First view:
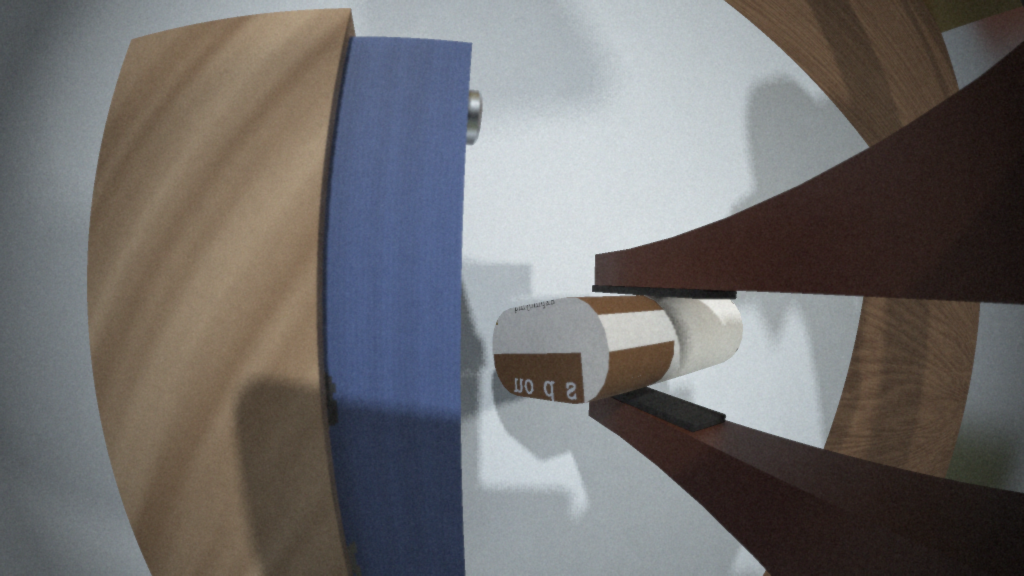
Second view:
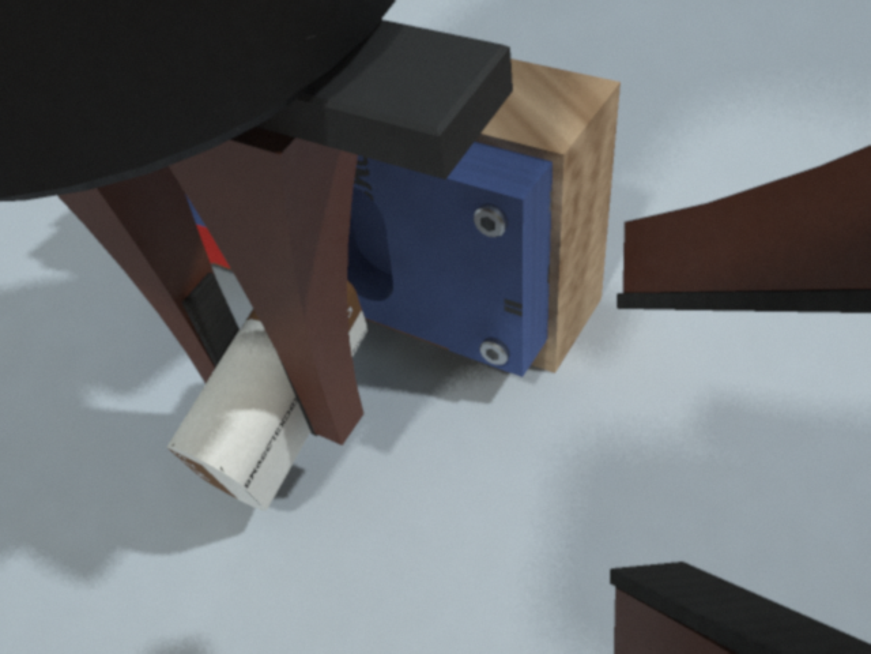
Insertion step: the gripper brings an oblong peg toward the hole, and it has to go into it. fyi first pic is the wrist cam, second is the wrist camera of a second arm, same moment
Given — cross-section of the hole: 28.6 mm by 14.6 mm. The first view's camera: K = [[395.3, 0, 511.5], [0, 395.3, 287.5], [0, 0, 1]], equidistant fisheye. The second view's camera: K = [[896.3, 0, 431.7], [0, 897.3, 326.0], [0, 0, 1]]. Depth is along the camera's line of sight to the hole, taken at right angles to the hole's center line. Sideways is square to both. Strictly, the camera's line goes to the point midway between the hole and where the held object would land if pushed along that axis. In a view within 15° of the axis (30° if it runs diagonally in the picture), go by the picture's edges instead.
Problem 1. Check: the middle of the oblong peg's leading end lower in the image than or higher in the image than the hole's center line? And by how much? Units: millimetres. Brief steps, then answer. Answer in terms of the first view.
Leading end at (539, 351), hole at (441, 373)
Gap along the axis ≈ 14.2 mm
Pushed straight in, it lands at (440, 353)
Its miss has a component of 20.1 px toward the top of the picture
Scale that way ≈ 7.2 px/mm
Offset = 20.1 / 7.2 = 2.8 mm
=> 2.8 mm higher
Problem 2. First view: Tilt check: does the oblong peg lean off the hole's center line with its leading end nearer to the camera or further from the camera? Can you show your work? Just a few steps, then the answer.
Leading end at (539, 351)
30 mm back along its center line: (662, 334)
If it were straight, that would be at (697, 342)
The difference has a component of 28.9 px further from the camera
At about 3.27 px/mm, that's 28.9 / 3.27 = 8.8 mm
Its tail end leans asin(8.8 / 30) = 17° that way, so its leading end points nearer to the camera
=> nearer
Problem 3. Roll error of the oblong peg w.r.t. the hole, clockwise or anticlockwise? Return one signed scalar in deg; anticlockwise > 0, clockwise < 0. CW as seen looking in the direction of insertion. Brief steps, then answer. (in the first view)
Across its leading end, its midline runs from (535, 303) to (543, 399)
Matched to the hole, that would run from (540, 303) to (538, 398)
So it's rolled about 10° clockwise
=> -10
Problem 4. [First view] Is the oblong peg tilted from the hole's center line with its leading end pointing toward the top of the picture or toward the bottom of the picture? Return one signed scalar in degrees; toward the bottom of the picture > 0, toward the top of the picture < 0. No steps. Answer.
4
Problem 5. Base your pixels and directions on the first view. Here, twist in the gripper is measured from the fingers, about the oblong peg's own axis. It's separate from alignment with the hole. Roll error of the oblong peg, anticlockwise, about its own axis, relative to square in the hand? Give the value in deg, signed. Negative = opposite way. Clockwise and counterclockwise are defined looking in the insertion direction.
-10
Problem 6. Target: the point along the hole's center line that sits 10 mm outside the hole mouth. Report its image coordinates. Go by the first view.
(511, 372)
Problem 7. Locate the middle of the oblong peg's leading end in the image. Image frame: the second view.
(327, 296)
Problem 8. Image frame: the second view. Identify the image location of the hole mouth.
(357, 244)
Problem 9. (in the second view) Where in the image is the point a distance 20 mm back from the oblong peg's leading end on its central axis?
(272, 390)
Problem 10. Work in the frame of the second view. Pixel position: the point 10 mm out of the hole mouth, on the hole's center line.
(327, 276)
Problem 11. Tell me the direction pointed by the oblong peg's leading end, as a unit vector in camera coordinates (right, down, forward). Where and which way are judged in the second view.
[0.44, -0.83, 0.35]
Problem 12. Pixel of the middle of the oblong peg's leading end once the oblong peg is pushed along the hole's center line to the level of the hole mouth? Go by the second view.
(369, 249)
